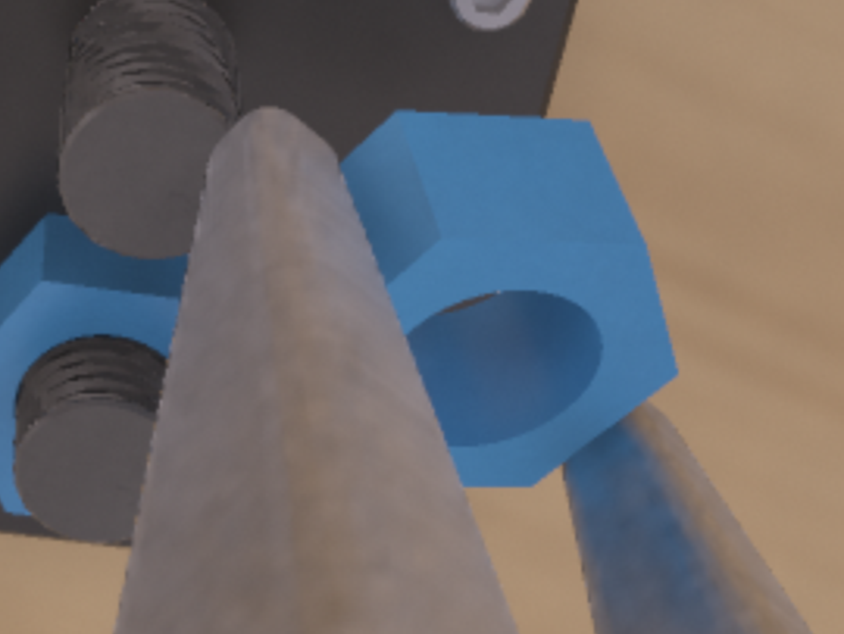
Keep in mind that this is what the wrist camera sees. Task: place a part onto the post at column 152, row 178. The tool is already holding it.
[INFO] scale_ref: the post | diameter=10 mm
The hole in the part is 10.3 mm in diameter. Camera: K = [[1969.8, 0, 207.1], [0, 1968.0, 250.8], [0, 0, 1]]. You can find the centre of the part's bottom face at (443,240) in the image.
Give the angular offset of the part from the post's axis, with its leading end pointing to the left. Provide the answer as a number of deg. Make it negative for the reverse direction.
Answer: 5
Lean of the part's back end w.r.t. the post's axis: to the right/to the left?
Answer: right
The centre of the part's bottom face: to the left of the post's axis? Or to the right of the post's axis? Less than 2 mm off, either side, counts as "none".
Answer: right
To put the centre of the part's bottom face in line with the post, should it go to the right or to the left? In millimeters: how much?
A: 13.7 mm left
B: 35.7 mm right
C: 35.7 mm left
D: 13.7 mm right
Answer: A
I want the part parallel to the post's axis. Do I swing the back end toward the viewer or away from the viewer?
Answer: toward
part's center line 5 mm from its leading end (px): (470,315)
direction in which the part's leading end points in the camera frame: [-0.16, -0.69, 0.70]
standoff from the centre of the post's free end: 7.2 mm
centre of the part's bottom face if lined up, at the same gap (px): (153,246)
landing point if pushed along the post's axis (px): (424,173)
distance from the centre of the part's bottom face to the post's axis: 13.8 mm
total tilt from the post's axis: 18 deg
